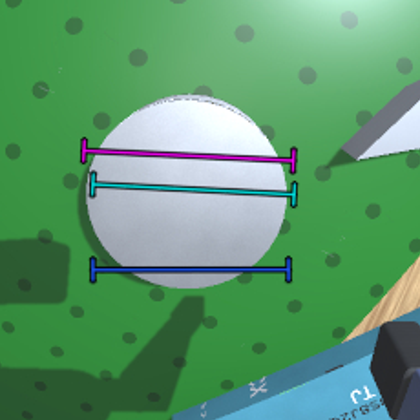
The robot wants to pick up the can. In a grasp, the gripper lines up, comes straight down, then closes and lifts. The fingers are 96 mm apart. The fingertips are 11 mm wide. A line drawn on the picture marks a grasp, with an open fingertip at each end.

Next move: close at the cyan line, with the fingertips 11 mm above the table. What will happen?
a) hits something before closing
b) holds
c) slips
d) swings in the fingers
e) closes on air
b
